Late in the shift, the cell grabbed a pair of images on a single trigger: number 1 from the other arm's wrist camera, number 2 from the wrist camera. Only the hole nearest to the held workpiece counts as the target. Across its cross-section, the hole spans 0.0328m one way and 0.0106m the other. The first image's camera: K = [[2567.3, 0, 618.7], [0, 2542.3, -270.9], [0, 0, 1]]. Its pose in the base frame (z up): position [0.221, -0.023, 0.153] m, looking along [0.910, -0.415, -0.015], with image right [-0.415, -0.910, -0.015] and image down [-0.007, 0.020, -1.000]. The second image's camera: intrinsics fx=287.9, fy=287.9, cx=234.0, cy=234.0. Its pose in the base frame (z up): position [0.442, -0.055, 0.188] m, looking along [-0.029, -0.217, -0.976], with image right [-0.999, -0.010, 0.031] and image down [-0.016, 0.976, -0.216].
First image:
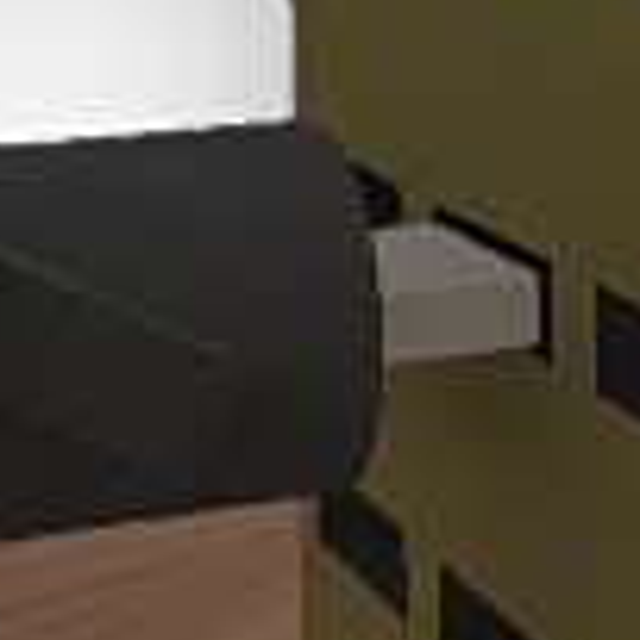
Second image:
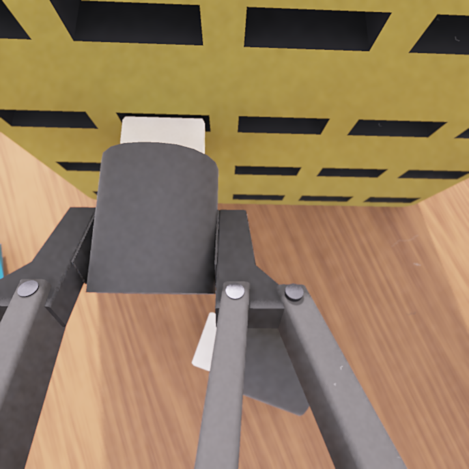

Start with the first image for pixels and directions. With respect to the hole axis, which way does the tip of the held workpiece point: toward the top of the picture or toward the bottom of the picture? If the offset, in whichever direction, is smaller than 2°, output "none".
none

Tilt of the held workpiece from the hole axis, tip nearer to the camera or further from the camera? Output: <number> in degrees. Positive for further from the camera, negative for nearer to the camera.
0

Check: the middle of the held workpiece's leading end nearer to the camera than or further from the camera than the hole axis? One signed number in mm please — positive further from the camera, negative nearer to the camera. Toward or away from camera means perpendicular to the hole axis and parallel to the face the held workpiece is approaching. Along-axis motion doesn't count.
0

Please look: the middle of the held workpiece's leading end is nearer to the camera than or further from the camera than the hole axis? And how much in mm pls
0 mm
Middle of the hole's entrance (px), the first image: [489, 280]
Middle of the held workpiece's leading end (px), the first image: [488, 280]
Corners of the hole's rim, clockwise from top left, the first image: [432, 201], [551, 260], [553, 369], [433, 297]
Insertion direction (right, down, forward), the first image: [0.91, -0.02, 0.42]
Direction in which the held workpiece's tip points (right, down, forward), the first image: [0.91, -0.02, 0.42]
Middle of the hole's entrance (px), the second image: [165, 122]
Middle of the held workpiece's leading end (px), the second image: [165, 123]
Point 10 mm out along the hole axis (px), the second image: [164, 147]
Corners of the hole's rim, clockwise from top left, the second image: [115, 112], [209, 115], [210, 131], [125, 129]
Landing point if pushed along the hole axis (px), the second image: [165, 122]
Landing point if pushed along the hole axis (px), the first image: [489, 280]
